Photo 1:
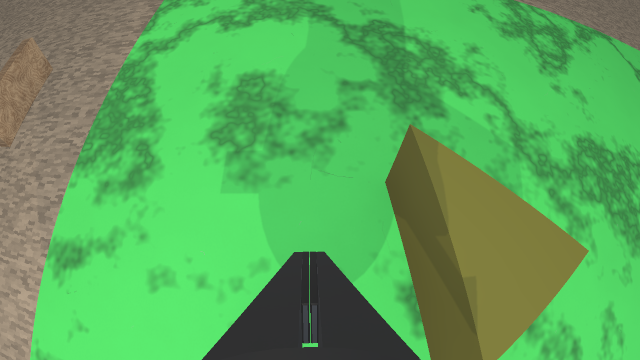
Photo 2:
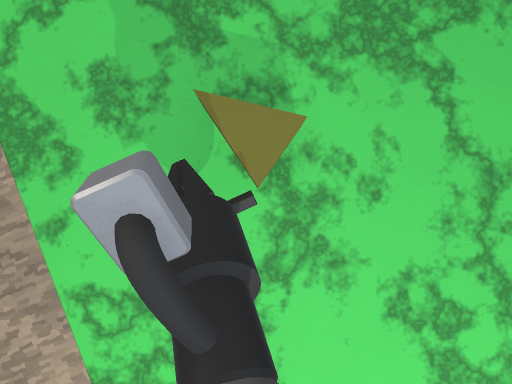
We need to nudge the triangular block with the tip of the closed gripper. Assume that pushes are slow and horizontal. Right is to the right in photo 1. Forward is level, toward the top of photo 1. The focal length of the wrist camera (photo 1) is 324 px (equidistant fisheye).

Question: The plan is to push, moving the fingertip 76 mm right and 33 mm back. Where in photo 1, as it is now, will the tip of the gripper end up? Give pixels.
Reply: (502, 340)

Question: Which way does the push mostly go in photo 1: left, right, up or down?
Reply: right

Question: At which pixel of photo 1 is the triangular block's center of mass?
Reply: (475, 260)

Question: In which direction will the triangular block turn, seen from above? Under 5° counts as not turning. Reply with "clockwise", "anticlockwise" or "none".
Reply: anticlockwise

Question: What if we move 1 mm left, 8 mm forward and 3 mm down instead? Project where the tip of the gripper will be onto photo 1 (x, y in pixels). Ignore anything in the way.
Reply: (307, 251)

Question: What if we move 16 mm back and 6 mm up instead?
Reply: (309, 312)

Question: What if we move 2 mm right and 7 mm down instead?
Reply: (314, 273)

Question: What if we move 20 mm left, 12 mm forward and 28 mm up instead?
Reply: (245, 209)
